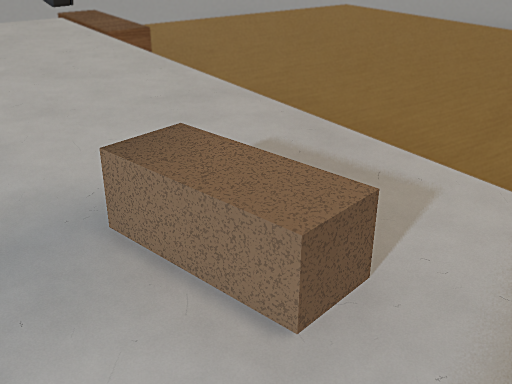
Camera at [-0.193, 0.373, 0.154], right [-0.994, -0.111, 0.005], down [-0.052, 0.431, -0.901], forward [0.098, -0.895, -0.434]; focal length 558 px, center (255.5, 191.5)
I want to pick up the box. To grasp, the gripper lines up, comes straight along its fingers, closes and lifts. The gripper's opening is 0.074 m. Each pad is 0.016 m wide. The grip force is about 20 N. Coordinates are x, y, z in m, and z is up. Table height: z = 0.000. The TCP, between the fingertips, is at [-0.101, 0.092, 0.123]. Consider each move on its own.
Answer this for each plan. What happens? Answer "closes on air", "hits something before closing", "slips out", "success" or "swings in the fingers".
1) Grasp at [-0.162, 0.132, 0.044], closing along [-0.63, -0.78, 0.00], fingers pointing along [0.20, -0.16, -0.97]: success
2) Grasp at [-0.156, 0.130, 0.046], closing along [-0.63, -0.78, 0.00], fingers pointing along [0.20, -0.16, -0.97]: success
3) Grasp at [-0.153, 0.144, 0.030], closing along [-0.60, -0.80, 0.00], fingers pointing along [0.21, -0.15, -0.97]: hits something before closing
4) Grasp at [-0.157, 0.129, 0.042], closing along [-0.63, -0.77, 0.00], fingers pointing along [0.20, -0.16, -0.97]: success
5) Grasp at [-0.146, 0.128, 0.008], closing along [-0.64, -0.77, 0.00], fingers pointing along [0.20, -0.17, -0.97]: success
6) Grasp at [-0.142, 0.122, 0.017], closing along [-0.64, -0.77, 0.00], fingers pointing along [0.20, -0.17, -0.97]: success
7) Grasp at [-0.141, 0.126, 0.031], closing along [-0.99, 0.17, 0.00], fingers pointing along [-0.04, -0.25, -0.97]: hits something before closing
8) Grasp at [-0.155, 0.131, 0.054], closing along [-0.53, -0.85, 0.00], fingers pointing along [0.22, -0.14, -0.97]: closes on air
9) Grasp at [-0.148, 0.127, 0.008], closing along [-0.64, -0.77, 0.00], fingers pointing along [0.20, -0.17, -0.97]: success
